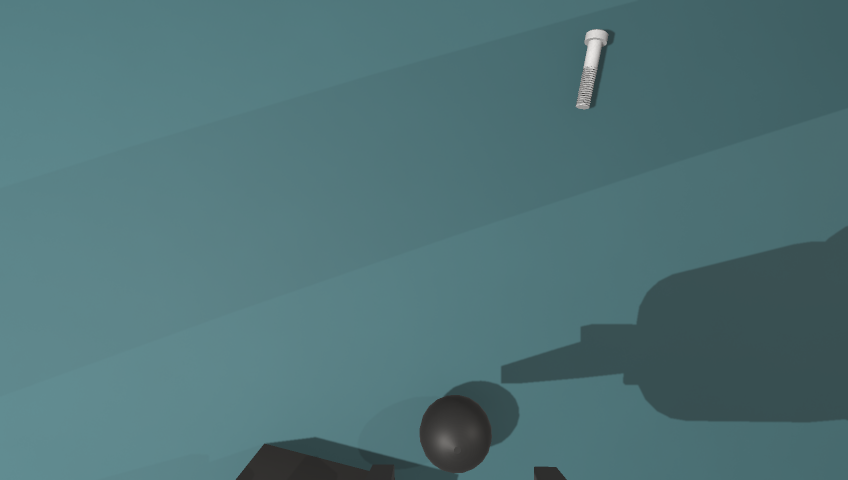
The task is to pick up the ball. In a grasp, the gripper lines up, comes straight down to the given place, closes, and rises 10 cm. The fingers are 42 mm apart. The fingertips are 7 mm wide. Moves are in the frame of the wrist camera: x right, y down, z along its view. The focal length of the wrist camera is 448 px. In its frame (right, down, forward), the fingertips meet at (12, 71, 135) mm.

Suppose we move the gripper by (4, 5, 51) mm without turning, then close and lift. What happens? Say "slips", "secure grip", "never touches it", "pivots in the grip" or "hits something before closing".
secure grip

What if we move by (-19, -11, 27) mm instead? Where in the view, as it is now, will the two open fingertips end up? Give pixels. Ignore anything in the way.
(345, 406) and (462, 407)

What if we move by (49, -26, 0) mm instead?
(556, 388) and (696, 389)

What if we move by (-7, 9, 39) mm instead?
(382, 444) and (491, 446)

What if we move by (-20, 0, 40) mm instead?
(350, 420) and (457, 421)
